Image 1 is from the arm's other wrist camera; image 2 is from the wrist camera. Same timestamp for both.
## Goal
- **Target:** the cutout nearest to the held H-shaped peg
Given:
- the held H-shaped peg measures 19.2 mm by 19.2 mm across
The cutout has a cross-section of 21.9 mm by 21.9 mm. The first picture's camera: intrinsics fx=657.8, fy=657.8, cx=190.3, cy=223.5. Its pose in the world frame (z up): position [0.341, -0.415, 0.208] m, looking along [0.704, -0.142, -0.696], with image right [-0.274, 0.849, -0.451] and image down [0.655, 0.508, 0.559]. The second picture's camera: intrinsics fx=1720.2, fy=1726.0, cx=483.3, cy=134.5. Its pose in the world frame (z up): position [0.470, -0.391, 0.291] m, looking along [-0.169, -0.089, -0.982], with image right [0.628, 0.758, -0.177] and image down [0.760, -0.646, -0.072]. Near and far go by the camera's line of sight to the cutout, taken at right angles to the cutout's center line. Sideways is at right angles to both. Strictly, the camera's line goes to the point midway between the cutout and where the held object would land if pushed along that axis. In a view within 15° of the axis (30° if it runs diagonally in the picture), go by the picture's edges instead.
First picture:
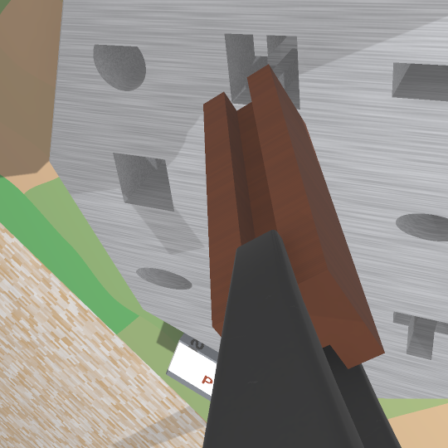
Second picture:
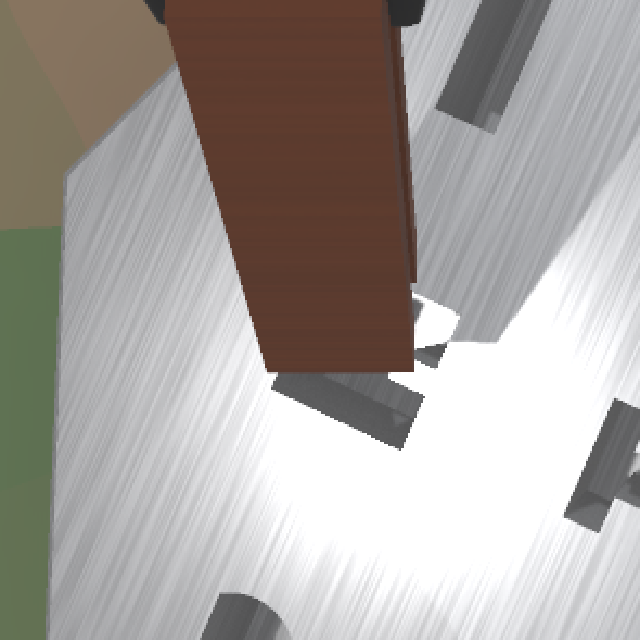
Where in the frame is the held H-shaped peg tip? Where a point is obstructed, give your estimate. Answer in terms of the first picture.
(254, 114)
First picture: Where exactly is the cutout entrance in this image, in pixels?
(262, 71)
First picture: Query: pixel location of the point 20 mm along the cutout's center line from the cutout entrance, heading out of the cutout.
(234, 101)
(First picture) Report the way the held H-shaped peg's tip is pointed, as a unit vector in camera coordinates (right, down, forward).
[0.00, -0.55, 0.84]
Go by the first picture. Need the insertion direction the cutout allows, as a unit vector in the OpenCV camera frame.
[0.45, -0.56, 0.70]
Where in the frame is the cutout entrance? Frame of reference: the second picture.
(364, 352)
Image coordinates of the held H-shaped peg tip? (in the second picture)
(343, 305)
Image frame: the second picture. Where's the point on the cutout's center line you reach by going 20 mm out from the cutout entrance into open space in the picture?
(329, 359)
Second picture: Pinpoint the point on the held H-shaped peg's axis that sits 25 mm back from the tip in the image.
(328, 220)
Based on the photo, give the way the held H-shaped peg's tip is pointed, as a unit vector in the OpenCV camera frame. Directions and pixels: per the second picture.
[0.00, 0.50, 0.87]
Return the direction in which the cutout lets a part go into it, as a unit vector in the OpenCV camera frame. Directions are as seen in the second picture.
[0.18, 0.07, 0.98]
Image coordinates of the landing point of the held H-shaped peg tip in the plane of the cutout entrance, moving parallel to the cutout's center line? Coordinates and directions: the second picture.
(388, 301)
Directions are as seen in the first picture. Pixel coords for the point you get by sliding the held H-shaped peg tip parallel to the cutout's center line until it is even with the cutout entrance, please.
(289, 74)
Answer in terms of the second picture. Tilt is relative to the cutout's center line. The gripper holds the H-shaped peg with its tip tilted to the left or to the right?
The tip is tilted to the left.
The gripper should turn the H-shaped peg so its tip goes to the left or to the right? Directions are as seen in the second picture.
So the tip goes to the right.
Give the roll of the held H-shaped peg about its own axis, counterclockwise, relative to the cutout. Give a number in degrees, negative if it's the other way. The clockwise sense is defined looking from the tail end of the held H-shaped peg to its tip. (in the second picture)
26.2
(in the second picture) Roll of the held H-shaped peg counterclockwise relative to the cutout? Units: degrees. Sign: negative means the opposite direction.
26.2
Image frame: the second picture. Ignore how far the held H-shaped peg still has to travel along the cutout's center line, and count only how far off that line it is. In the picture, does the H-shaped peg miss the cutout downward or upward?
It misses upward in the picture.
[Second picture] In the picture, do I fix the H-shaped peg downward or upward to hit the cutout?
Fix it downward in the picture.
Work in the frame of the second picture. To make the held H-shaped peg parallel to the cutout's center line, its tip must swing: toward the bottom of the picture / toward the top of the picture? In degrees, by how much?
Up, 25.5°
